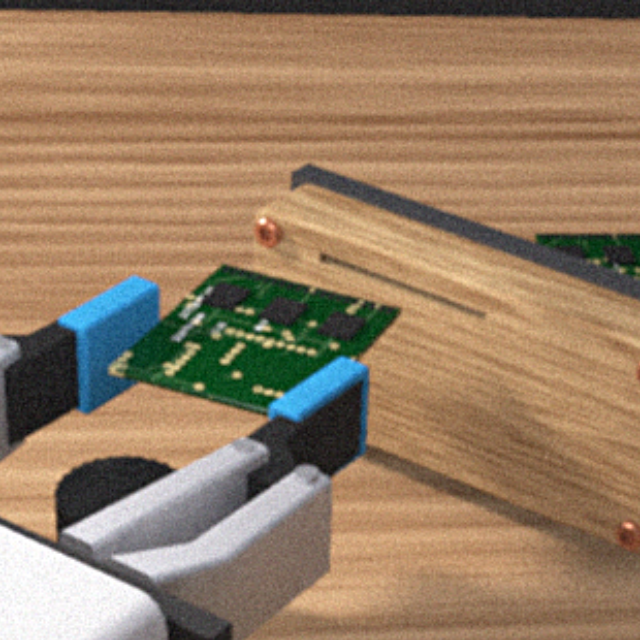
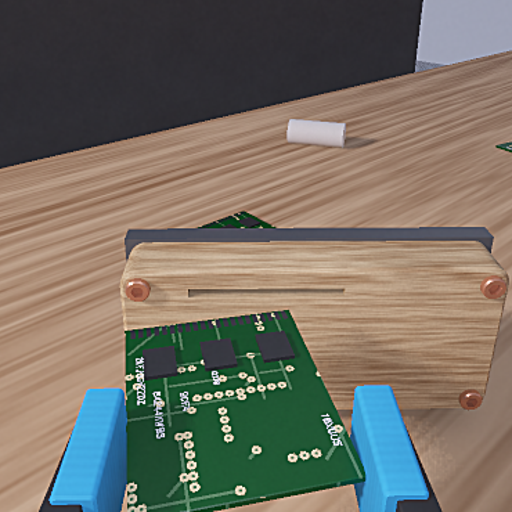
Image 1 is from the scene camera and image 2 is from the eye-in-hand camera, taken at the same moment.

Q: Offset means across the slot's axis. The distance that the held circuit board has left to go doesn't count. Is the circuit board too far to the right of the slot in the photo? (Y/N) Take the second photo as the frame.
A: N

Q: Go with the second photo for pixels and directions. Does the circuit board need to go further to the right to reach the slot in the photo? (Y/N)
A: Y

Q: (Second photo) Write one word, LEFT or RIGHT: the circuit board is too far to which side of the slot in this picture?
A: LEFT

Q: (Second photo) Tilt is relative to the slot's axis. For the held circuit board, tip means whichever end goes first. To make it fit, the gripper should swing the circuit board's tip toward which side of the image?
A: Right

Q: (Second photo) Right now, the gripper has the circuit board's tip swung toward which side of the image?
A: Left
